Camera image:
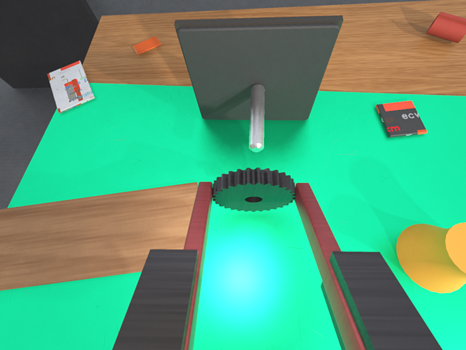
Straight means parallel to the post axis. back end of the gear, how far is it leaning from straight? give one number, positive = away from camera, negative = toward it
-2°
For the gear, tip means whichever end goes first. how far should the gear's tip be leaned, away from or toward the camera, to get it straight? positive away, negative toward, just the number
-2°
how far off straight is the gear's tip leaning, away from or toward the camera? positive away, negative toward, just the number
+2°
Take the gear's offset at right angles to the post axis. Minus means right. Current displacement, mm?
1.3 mm
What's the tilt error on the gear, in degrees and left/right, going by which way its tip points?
3° left
